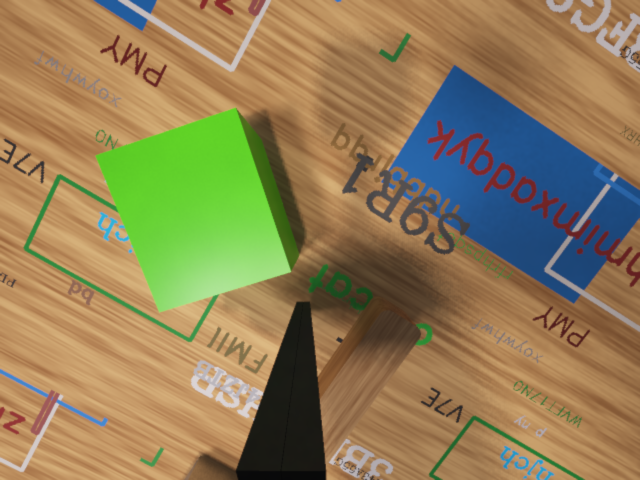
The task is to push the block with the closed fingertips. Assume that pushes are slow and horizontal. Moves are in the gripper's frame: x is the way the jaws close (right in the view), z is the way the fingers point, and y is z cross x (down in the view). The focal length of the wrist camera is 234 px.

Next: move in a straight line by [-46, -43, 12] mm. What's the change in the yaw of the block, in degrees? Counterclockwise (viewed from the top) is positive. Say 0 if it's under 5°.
-12
